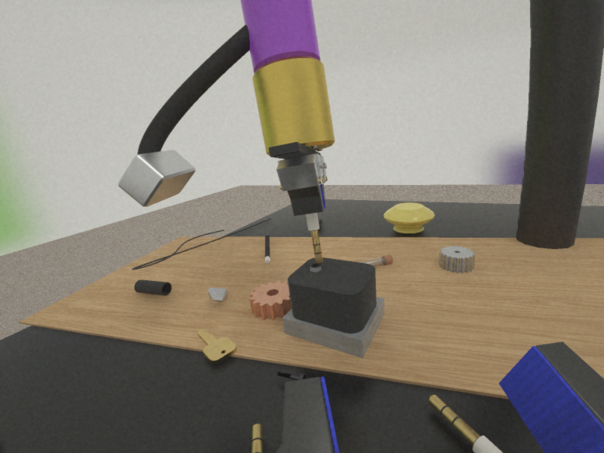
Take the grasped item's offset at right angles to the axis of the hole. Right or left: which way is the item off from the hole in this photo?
It's off to the right.

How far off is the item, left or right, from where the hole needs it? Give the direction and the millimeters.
3.9 mm right

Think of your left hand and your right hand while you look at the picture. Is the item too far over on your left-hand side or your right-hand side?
It's too far over on the right-hand side.

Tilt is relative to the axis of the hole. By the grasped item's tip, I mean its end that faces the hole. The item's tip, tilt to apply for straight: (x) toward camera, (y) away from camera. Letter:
y

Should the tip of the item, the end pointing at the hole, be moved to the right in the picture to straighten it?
No

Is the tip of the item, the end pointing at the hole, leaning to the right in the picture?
Yes
